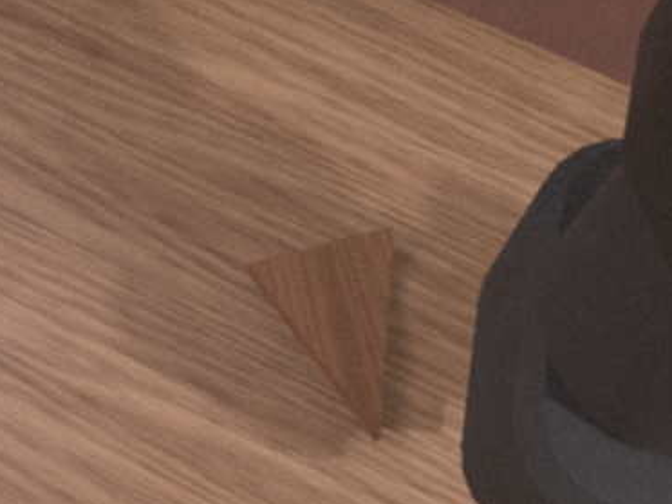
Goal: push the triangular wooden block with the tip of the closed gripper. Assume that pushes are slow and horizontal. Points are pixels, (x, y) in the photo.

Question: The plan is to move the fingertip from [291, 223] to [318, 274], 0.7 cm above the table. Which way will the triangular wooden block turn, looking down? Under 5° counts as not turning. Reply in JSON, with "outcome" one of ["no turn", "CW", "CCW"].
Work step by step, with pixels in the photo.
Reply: In the photo, it goes mostly down.
The center of mass is at [339, 311].
The push's line passes through the center of mass.
Pushing down, through the center of mass, slides it with almost no turn.
Answer: {"outcome": "no turn"}
